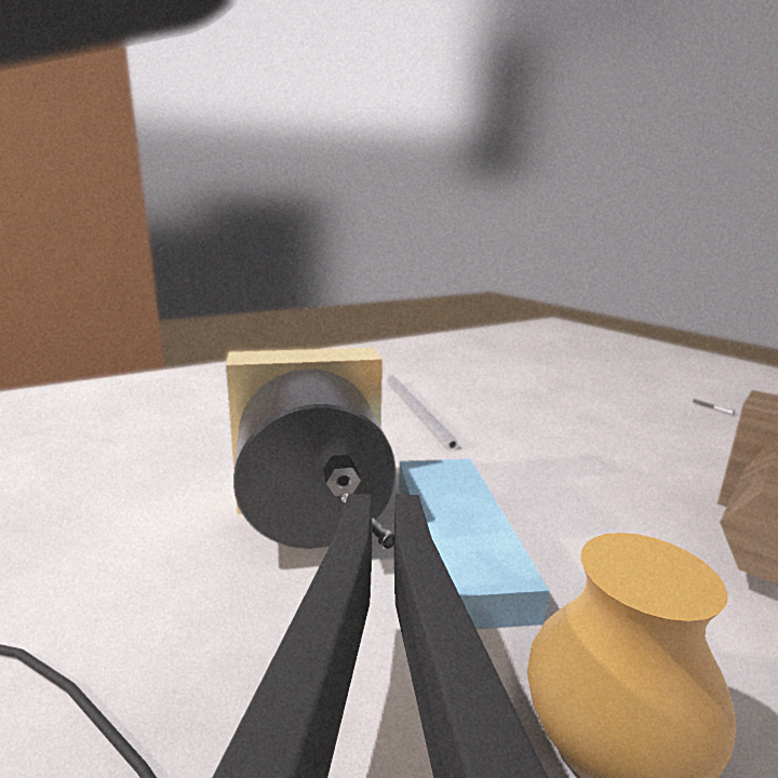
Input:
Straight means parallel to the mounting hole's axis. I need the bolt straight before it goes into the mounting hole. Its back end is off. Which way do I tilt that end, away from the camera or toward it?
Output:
Toward the camera.
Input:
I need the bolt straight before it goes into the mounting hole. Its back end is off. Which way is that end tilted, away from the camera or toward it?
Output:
Away from the camera.
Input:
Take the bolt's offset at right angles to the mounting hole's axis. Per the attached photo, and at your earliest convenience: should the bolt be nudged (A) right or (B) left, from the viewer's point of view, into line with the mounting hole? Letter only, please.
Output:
A
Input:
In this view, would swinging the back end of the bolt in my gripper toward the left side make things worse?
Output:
No
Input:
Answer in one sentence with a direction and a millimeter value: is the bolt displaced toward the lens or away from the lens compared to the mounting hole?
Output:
It is displaced 1 mm away from the lens.
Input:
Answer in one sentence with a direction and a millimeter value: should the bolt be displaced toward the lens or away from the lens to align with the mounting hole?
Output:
It should be displaced 1 mm toward the lens.
